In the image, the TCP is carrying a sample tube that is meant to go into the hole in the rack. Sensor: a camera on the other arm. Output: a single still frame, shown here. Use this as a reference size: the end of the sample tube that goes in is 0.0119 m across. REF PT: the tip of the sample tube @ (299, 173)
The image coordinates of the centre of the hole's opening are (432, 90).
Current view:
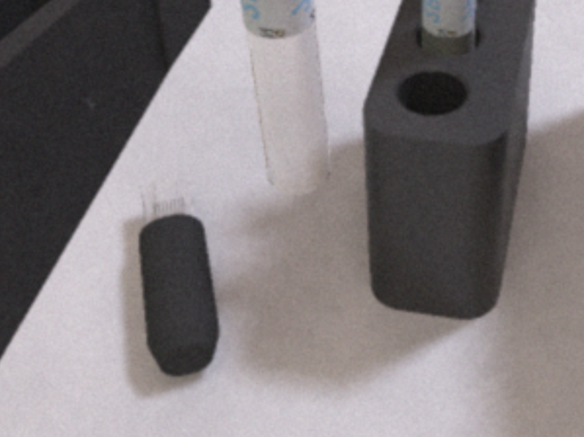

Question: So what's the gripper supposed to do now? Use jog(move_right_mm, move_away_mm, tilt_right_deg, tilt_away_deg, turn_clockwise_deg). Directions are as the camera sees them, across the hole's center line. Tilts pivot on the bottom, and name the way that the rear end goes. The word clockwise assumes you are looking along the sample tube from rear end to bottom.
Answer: jog(27.1, 32.1, 1, 1, 0)
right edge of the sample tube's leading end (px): (328, 171)
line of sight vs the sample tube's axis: 45 degrees
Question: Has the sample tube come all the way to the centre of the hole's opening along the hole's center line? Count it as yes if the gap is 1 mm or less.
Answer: no
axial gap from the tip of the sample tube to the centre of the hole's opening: 9.3 mm
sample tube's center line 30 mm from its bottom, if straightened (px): (287, 46)
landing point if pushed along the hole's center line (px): (302, 207)
